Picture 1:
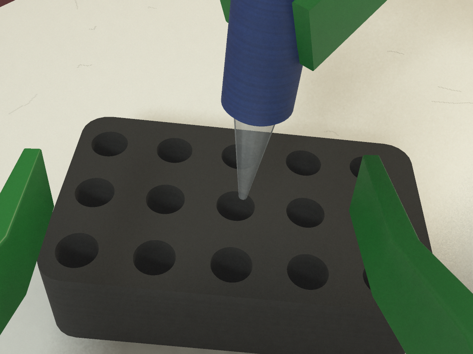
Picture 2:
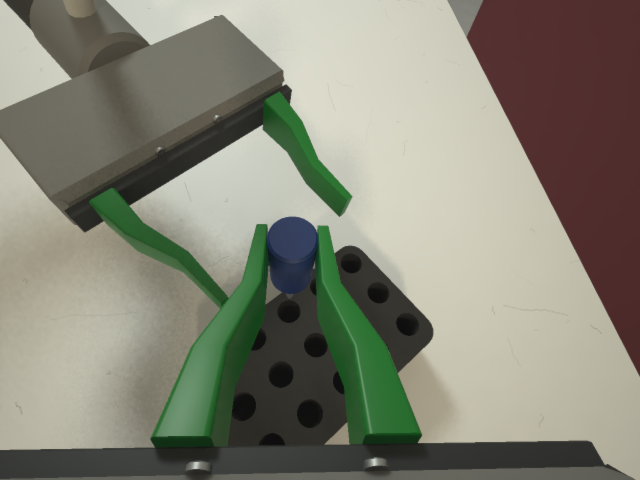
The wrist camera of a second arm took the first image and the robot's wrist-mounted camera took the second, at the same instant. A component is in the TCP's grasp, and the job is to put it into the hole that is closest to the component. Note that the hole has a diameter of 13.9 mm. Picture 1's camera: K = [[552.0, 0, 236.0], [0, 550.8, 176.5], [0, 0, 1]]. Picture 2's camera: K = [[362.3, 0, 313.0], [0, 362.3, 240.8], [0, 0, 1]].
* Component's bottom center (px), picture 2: [289, 296]
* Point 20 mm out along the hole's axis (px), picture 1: [236, 226]
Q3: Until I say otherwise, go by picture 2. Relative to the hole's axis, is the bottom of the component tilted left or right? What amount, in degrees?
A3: Left, 1°
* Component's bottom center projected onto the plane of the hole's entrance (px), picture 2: [289, 313]
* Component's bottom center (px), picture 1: [242, 196]
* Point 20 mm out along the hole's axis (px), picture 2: [289, 300]
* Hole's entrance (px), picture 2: [289, 311]
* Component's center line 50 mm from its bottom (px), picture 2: [291, 259]
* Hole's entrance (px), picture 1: [231, 264]
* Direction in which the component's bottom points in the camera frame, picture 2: [-0.07, 0.42, 0.90]
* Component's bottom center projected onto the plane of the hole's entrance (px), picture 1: [233, 260]
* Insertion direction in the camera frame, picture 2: [-0.06, 0.46, 0.89]
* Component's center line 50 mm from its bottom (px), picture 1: [266, 43]
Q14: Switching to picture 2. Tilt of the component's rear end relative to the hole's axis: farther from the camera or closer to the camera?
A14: Closer
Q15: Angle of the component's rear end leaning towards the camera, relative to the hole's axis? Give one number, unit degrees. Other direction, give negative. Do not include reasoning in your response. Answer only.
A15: +2
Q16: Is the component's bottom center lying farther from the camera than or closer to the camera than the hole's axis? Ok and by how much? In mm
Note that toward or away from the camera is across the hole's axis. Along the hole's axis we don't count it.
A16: Closer, 2 mm
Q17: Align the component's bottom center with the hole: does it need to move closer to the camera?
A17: No
